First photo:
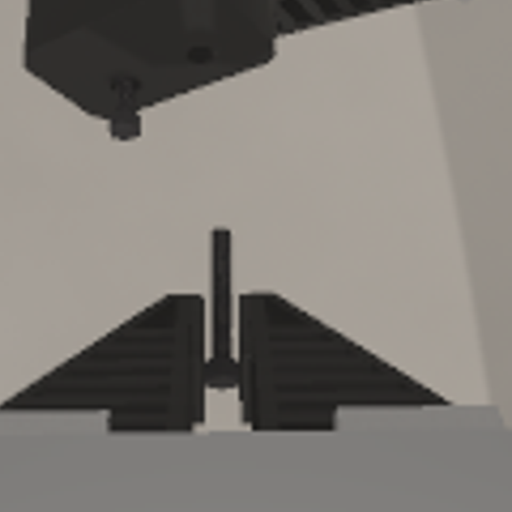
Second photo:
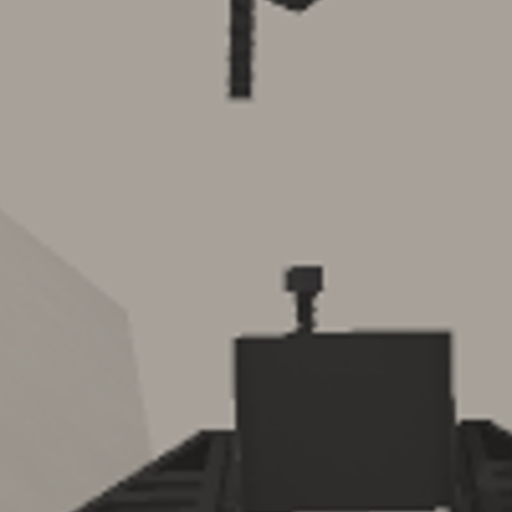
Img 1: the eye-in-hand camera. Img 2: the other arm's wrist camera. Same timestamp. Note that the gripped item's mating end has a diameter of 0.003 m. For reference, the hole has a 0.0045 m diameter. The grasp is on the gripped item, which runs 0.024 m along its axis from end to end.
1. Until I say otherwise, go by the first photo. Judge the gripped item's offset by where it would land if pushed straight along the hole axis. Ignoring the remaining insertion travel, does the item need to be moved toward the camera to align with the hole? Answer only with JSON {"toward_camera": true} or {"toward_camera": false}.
{"toward_camera": true}
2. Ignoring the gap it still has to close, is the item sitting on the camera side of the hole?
No
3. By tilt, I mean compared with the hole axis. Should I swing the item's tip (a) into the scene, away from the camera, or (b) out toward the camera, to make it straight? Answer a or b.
b
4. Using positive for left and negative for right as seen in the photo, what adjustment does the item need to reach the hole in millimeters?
+2.6 mm
